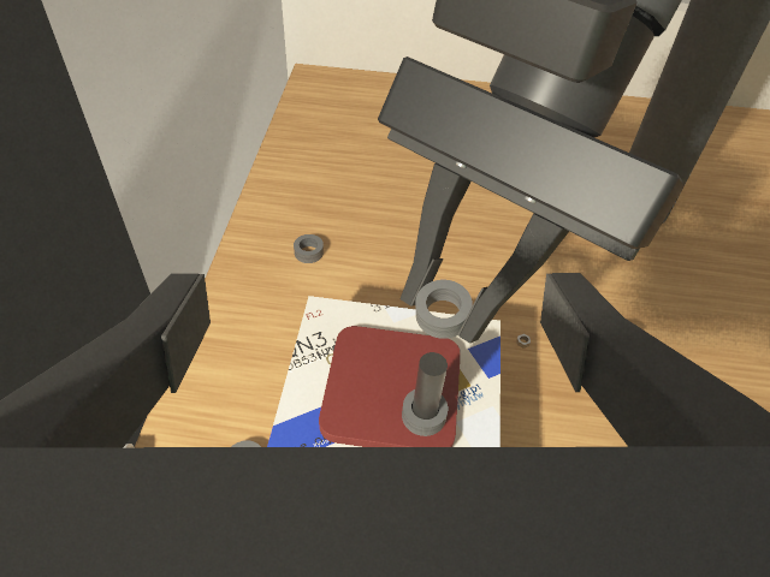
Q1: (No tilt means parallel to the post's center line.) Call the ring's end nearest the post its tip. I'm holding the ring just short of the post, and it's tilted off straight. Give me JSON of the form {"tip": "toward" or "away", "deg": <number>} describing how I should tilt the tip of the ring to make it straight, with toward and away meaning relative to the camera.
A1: {"tip": "toward", "deg": 8.1}
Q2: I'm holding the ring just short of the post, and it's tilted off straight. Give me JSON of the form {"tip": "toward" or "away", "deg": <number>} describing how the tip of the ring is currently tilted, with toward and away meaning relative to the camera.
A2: {"tip": "away", "deg": 8.1}
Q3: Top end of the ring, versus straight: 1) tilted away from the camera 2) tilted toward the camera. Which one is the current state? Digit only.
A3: 2
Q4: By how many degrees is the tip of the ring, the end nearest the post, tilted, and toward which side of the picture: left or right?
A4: 4.1° to the right
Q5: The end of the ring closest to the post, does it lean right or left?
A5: It leans right.
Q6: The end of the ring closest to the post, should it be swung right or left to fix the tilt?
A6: It should be swung left.
